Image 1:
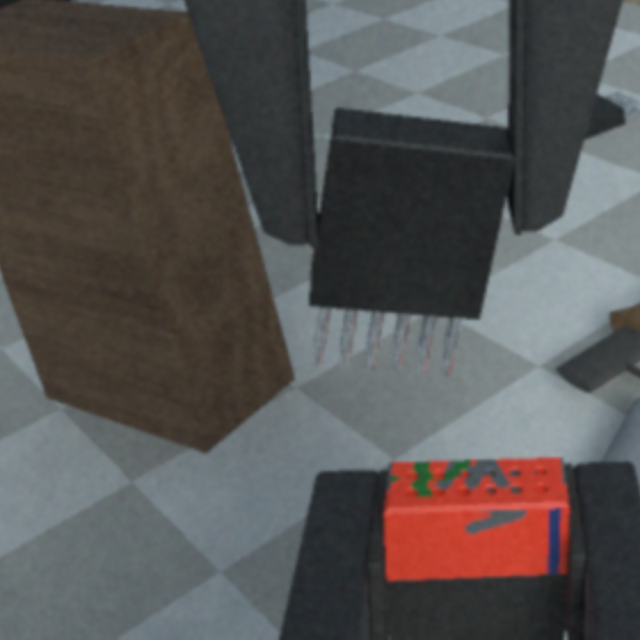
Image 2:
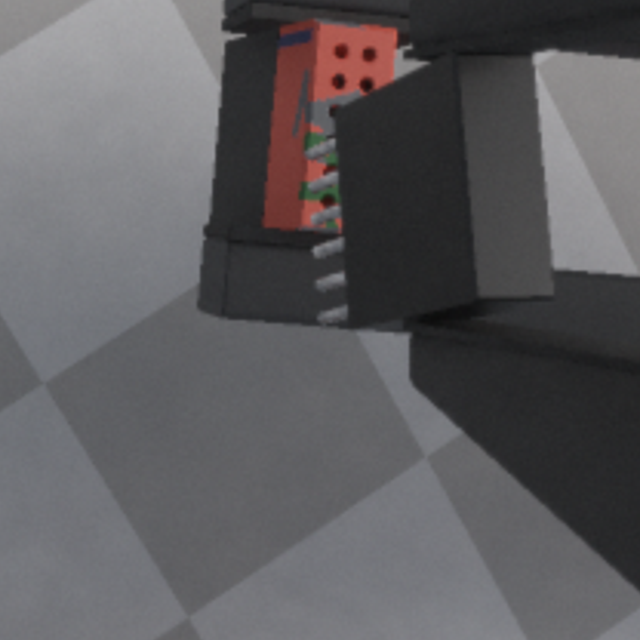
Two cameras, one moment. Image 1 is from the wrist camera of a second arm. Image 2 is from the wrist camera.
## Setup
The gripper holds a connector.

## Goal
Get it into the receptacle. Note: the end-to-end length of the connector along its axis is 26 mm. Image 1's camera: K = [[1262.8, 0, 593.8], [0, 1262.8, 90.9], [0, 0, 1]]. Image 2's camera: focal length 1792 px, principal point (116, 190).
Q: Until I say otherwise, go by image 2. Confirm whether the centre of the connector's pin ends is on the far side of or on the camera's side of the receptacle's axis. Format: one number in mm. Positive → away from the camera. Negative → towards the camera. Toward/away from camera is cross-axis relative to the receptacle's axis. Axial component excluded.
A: -6.0

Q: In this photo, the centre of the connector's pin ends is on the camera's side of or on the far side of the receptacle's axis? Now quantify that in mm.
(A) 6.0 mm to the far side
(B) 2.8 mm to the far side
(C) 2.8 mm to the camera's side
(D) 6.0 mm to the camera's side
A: D

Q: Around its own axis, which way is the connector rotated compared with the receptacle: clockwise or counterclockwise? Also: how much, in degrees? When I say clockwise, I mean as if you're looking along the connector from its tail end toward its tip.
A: 5° counterclockwise

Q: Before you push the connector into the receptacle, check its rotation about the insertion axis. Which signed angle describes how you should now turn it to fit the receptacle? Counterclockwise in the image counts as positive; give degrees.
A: -5°

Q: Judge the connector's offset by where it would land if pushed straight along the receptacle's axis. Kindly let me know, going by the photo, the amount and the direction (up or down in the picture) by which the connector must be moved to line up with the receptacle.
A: Up, 8.6 mm

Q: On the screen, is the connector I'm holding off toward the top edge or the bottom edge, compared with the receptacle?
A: bottom

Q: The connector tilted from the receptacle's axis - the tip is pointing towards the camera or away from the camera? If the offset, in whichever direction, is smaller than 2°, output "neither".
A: towards

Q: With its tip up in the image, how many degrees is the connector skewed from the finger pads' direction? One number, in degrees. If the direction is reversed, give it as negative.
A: -10

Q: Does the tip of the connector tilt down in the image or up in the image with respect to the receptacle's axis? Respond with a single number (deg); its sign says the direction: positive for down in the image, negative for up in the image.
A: 10
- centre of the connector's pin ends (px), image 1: (382, 360)
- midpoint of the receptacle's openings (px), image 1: (477, 481)
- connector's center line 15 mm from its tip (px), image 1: (406, 231)
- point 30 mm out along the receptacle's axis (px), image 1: (475, 212)
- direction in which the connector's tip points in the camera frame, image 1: [-0.21, 0.89, 0.39]
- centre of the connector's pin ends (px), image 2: (332, 235)
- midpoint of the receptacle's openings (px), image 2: (348, 128)
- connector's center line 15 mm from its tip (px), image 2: (425, 203)
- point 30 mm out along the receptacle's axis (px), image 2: (518, 113)
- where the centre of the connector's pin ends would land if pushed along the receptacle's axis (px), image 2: (282, 232)
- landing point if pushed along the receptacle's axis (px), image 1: (386, 451)

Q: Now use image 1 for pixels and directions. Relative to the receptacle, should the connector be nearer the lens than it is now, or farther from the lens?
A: Nearer

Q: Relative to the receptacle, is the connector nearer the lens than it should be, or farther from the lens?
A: Farther
